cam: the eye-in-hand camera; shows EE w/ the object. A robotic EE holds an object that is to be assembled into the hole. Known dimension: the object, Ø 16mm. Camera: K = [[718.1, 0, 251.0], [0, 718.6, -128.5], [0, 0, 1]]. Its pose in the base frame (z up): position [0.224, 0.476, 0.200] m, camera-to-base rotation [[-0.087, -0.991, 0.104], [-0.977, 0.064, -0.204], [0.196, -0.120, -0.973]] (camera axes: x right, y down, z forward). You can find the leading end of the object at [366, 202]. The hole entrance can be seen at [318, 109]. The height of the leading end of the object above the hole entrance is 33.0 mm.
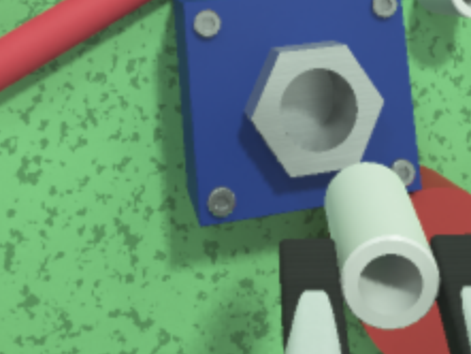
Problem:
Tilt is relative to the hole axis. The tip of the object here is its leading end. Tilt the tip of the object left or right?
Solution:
Left
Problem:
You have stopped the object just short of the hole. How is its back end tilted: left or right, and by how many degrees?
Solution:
Left, 11°
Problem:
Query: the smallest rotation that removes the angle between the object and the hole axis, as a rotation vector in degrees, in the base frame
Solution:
[12, 11, 0]
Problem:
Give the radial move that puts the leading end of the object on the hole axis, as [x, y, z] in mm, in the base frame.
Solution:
[10.6, -1.5, 0.0]
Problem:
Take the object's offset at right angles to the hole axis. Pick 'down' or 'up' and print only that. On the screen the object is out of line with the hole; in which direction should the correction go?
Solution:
up
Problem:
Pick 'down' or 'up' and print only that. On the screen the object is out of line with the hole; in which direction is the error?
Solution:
down
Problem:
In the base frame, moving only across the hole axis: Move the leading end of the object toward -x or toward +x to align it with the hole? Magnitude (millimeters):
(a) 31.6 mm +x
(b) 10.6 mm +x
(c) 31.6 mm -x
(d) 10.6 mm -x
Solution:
b
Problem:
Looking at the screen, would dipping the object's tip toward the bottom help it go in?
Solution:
Yes
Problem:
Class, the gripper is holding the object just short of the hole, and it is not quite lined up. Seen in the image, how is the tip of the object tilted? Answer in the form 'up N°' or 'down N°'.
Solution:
up 12°
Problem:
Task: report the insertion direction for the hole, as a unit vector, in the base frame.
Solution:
[0.00, 0.00, -1.00]
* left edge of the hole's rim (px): [279, 111]
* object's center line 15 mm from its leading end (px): [380, 250]
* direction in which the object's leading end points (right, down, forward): [0.00, -0.09, 1.00]
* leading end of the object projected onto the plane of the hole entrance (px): [317, 156]
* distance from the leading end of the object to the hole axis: 10.7 mm
